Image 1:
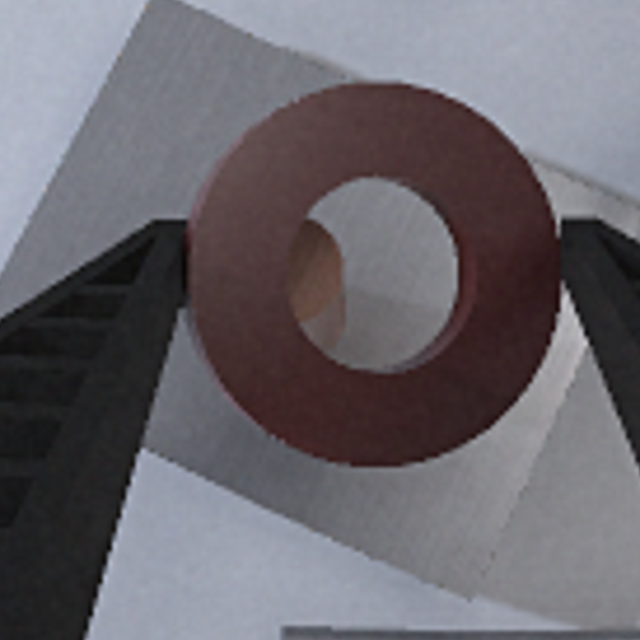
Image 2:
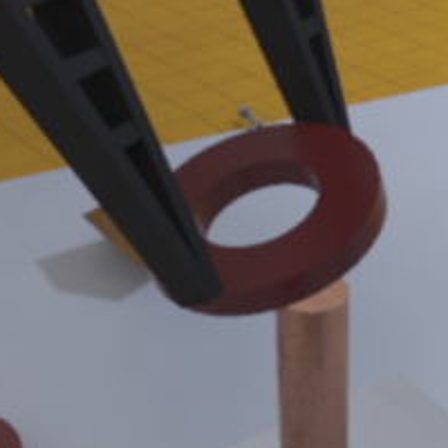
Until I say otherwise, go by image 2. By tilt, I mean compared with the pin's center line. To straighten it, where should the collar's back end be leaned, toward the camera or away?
It should be leaned away from the camera.

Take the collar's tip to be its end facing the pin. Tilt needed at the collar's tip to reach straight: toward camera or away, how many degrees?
Toward, 11°

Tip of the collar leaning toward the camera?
No

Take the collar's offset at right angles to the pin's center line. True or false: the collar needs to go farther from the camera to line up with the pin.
True

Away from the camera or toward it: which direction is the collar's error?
Toward the camera.

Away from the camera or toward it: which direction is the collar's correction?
Away from the camera.

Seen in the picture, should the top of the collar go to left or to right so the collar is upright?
right

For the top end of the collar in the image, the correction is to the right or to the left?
right

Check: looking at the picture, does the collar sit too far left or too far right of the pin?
Too far left
